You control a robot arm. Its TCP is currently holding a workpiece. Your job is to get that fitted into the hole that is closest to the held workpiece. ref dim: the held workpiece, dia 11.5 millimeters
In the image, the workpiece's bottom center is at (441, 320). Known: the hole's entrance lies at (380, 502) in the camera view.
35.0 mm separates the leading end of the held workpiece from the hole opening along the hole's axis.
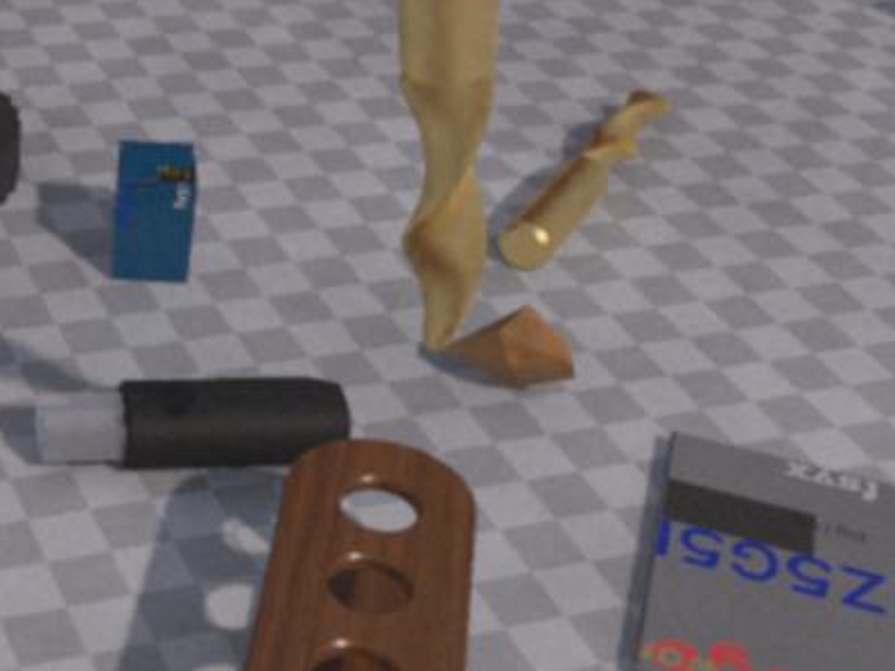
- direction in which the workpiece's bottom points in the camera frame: [0.16, 0.58, 0.80]
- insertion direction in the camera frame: [-0.05, 0.78, 0.63]
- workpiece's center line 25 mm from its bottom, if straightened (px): (477, 163)
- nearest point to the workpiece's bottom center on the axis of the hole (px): (420, 314)
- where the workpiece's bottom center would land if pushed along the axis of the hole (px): (399, 509)

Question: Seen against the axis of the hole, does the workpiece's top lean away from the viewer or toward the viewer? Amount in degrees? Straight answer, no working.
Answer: toward, 18 degrees

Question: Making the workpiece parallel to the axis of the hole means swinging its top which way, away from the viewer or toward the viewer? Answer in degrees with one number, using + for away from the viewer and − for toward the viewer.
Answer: 18

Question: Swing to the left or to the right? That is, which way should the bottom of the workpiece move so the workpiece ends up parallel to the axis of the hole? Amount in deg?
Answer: left, 7 degrees
